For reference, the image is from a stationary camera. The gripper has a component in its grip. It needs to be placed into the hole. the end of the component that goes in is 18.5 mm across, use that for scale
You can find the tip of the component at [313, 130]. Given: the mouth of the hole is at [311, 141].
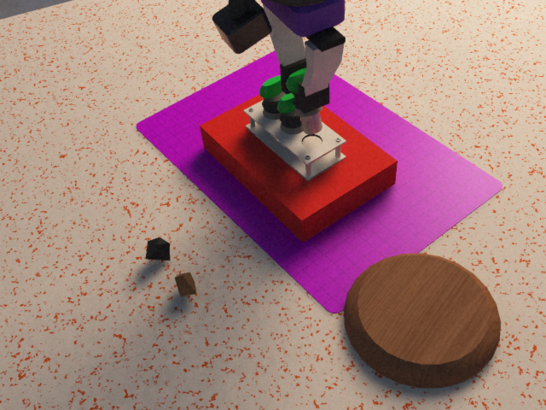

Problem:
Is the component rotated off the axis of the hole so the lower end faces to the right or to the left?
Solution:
Right

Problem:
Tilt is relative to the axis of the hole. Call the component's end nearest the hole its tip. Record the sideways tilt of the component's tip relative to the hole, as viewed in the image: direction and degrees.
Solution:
Right, 10°

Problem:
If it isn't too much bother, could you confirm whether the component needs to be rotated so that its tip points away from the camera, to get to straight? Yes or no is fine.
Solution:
Yes

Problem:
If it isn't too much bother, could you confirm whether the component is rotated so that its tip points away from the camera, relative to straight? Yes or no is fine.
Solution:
No

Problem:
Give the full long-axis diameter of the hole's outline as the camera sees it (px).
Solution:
20

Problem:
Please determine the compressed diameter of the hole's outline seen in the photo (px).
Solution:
14

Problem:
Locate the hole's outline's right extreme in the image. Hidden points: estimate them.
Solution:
[322, 140]

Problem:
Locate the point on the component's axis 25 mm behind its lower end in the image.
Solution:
[307, 105]

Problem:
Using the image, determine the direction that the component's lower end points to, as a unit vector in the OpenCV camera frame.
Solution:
[0.23, 0.83, 0.50]

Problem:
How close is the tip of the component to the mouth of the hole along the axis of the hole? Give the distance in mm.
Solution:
15.3 mm

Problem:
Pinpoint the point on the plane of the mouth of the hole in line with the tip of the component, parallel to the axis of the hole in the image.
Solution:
[313, 142]

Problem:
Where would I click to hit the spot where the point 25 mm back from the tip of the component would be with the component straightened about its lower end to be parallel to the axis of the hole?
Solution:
[312, 109]

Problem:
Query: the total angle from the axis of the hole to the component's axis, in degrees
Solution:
19
